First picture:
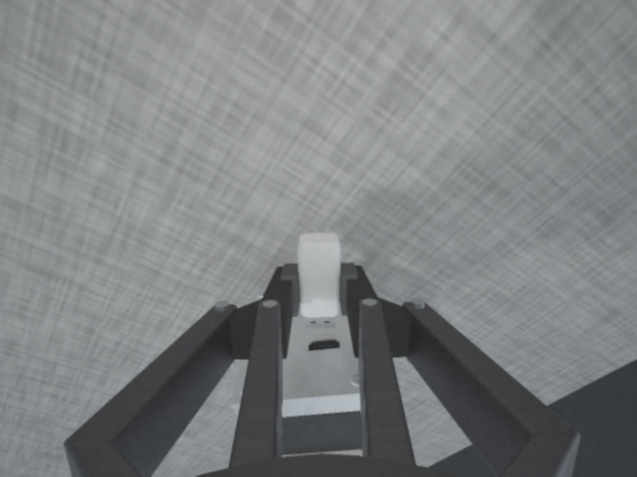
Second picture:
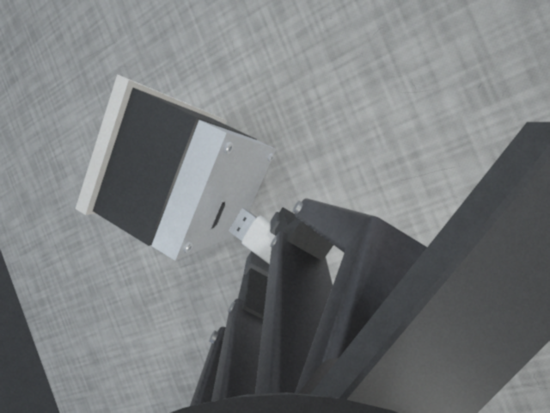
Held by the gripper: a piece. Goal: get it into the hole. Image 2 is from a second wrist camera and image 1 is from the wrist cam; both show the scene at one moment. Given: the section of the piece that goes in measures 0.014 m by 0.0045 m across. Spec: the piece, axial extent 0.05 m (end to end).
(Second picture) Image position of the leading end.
(236, 218)
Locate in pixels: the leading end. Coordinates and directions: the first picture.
(320, 324)
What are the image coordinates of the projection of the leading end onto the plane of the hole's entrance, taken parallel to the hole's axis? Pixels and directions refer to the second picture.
(225, 212)
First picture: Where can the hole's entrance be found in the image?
(323, 344)
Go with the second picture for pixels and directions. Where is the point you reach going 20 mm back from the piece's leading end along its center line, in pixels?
(268, 241)
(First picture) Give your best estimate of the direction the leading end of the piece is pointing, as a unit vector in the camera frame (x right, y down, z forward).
[0.01, 0.81, 0.59]
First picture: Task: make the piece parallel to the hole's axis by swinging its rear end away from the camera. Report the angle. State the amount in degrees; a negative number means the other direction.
1
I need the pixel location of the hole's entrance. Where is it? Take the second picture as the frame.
(218, 215)
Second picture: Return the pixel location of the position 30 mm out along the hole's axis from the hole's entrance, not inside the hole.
(271, 244)
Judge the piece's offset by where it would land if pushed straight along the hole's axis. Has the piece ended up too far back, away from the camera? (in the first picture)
Yes
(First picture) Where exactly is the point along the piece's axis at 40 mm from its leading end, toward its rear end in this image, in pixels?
(319, 257)
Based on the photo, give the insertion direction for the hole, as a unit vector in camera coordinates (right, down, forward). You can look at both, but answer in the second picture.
[-0.86, -0.45, 0.23]
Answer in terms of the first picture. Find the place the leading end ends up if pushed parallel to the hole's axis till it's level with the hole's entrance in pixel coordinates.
(322, 334)
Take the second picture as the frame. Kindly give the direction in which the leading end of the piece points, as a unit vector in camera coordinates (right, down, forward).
[-0.80, -0.56, 0.20]
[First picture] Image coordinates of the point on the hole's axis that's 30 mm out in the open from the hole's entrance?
(314, 299)
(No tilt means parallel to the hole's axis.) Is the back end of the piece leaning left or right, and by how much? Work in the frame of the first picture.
Right, 7°
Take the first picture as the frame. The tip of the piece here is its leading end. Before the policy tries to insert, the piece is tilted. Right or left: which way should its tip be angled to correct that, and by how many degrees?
Right, 7 degrees
